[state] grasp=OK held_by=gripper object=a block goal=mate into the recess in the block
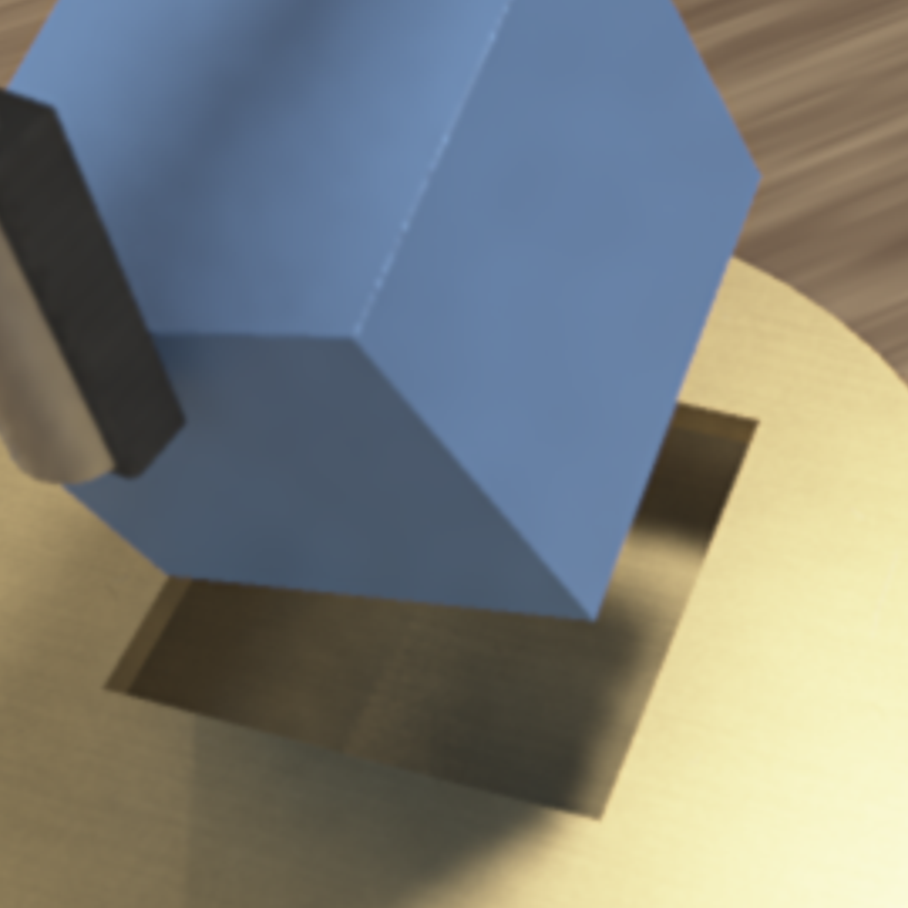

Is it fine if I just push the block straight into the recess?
No. Tilt the block's back end 21° right, pivoting on its leading end. Turn it 2° counterclockwise, as seen from its back end. Move the block 5.4 mm left and 7.5 mm to the near side. Then guide it straight in.
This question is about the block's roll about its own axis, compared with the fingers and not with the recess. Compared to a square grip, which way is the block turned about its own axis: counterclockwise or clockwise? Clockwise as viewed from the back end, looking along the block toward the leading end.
Counterclockwise
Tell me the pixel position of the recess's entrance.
[447, 548]
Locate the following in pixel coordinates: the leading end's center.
[461, 378]
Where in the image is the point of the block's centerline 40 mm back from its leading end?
[249, 113]
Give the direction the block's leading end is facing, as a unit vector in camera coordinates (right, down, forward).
[0.35, 0.47, 0.81]
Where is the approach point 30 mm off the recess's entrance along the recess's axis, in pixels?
[404, 364]
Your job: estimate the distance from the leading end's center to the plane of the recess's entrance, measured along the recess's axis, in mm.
18.6 mm
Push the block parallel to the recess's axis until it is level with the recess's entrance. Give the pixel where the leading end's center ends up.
[483, 488]
